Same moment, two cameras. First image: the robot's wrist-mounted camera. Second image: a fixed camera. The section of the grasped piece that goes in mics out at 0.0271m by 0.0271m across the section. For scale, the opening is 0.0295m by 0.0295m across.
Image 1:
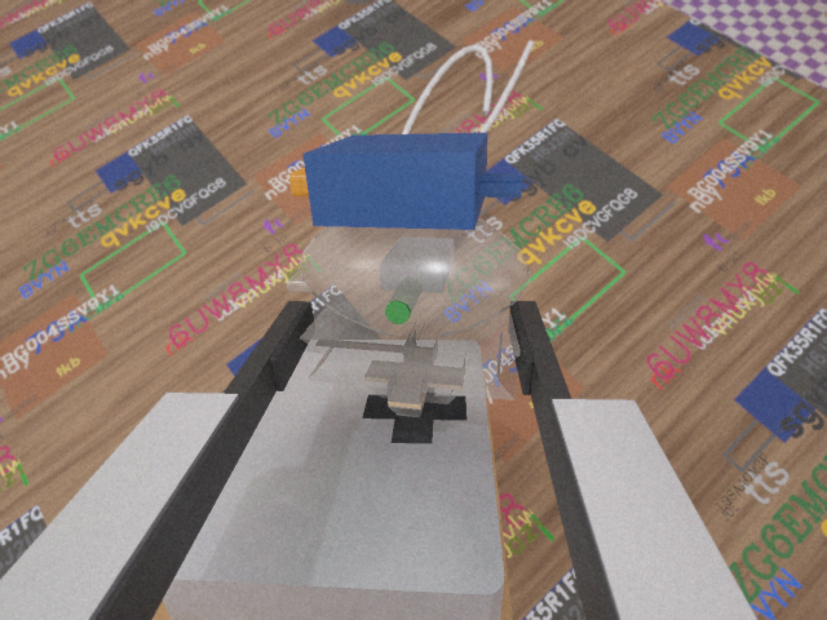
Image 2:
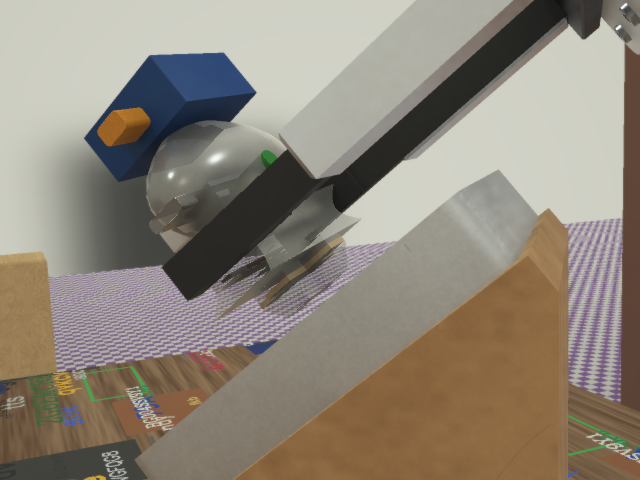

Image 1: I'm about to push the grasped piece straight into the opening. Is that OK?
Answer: Not yet. Turn the grasped piece 8° anticlockwise, as seen from its tail end. Then guide it straight in.
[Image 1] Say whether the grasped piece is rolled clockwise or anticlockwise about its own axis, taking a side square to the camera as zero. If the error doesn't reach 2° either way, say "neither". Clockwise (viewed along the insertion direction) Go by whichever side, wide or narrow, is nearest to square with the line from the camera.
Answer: Clockwise
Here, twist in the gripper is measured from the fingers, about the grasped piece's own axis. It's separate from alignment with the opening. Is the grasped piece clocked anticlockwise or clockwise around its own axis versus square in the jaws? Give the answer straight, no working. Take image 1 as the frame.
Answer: Clockwise
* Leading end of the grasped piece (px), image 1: (416, 394)
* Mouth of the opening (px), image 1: (415, 407)
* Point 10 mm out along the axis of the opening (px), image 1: (414, 378)
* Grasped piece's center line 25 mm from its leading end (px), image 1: (412, 317)
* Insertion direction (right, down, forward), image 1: [0.04, 0.89, 0.46]
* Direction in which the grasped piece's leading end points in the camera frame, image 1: [0.04, 0.89, 0.46]
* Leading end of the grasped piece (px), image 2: (318, 293)
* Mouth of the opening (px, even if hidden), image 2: (329, 306)
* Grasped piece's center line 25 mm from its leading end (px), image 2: (257, 219)
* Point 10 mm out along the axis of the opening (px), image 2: (304, 276)
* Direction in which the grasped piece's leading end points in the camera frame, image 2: [0.63, 0.77, -0.09]
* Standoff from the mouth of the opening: 4 mm
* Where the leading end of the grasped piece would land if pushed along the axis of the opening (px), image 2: (328, 307)
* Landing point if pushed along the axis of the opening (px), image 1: (416, 406)
